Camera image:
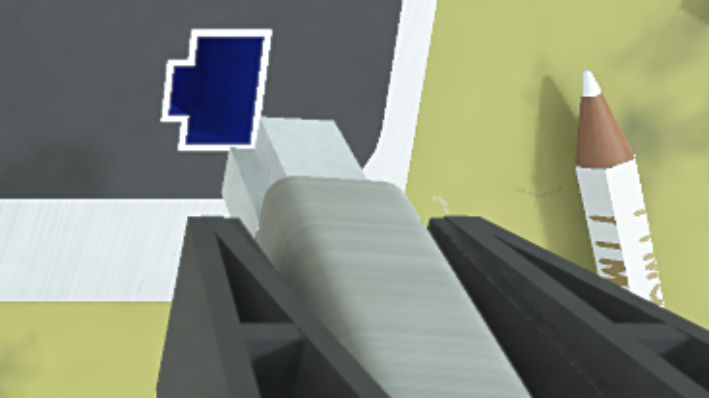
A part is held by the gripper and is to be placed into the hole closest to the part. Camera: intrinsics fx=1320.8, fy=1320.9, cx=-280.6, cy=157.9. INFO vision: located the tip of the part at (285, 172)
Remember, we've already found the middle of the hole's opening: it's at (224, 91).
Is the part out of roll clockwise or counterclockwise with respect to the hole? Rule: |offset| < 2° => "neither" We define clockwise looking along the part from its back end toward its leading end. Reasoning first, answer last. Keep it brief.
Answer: Across its leading end, its midline runs from (237, 169) to (333, 175)
Matched to the hole, that would run from (237, 169) to (333, 175)
So it's rolled about 0°
=> neither
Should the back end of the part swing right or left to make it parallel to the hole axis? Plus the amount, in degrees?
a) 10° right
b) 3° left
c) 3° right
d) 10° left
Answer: a
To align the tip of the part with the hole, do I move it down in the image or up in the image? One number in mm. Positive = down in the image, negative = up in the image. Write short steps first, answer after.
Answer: Leading end at (285, 172), hole at (224, 91)
Gap along the axis ≈ 17.5 mm
Pushed straight in, it lands at (219, 121)
Its miss has a component of 31.0 px down in the image
Scale that way ≈ 8.96 px/mm
Offset = 31.0 / 8.96 = 3.5 mm
=> -3.5
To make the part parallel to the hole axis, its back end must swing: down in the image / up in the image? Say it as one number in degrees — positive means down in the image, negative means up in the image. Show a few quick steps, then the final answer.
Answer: Leading end at (285, 172)
30 mm back along its center line: (367, 351)
If it were straight, that would be at (449, 299)
The difference has a component of 56.5 px down in the image
At about 12.31 px/mm, that's 56.5 / 12.31 = 4.6 mm
Its back end leans asin(4.6 / 30) = 9° that way, so its leading end points up in the image
=> -9
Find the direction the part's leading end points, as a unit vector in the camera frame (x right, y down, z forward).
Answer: [0.17, -0.44, 0.88]
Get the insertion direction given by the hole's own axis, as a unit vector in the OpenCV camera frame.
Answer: [0.00, -0.31, 0.95]
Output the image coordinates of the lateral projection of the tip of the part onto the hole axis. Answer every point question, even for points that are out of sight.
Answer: (290, 138)
